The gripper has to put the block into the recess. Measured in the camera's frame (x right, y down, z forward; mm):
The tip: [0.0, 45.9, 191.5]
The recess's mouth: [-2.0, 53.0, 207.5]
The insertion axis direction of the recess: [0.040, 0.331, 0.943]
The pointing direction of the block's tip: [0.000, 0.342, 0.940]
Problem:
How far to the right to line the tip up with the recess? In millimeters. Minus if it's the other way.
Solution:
-3
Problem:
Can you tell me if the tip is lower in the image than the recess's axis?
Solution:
No
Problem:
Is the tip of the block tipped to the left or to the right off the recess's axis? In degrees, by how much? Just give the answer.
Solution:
Left, 2.3°
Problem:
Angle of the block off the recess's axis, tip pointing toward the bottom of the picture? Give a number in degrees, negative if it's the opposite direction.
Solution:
+0.6
